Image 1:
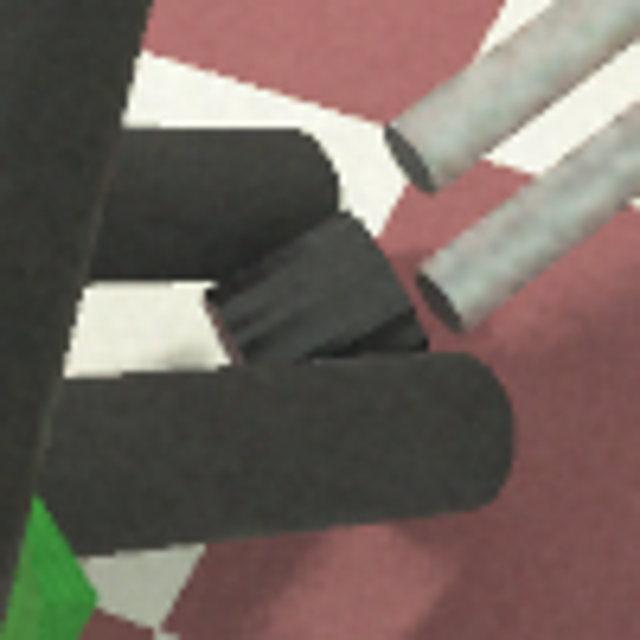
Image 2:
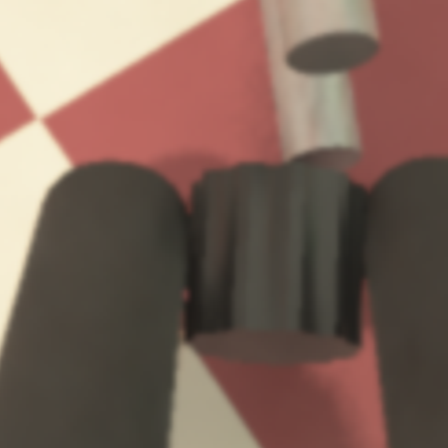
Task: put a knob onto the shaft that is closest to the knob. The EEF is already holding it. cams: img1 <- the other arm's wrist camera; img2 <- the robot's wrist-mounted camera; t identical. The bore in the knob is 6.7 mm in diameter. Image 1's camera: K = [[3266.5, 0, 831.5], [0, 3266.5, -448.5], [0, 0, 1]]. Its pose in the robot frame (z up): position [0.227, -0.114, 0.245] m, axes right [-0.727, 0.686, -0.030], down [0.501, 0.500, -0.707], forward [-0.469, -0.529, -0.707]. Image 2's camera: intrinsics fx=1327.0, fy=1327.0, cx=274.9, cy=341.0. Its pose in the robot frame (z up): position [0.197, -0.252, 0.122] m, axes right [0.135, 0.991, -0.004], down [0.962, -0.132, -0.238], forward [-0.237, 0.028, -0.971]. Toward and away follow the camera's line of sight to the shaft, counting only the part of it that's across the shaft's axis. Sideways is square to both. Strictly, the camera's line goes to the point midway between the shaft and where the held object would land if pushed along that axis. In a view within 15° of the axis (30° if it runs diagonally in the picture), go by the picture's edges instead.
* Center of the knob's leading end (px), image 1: (390, 287)
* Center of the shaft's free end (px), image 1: (438, 302)
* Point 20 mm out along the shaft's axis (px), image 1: (234, 461)
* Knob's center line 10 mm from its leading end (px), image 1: (278, 352)
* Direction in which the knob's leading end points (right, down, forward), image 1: [0.83, -0.43, 0.35]
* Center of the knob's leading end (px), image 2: (278, 190)
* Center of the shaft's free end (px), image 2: (323, 161)
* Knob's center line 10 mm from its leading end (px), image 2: (274, 309)
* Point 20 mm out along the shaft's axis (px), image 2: (360, 400)
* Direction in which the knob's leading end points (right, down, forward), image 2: [0.04, -0.98, 0.20]
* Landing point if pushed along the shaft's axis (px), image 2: (275, 168)
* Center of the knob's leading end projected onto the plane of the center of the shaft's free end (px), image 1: (408, 273)
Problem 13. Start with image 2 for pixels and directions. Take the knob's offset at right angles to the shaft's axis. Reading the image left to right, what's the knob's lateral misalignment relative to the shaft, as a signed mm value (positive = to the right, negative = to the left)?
-3.9 mm
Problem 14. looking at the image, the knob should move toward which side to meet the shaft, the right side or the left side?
the right side
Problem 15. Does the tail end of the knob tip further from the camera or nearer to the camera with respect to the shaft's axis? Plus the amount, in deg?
Further, 1°
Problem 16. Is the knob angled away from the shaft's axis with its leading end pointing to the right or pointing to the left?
Right
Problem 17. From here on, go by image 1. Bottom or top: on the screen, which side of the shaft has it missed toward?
top
